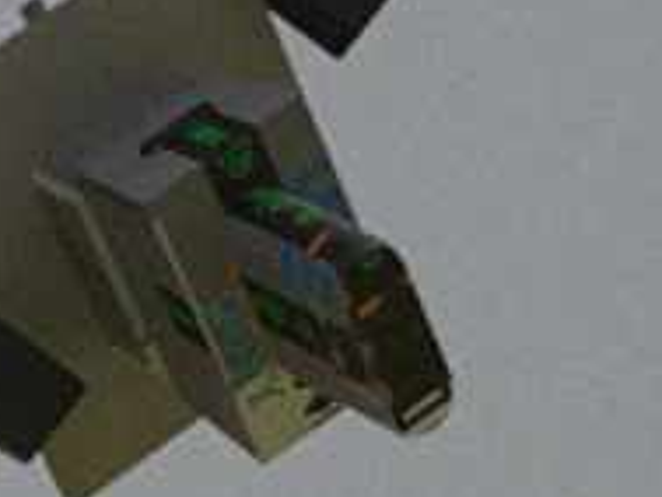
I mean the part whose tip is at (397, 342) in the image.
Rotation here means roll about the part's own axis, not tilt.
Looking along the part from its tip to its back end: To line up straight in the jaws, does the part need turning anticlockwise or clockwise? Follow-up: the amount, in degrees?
Anticlockwise, 18°
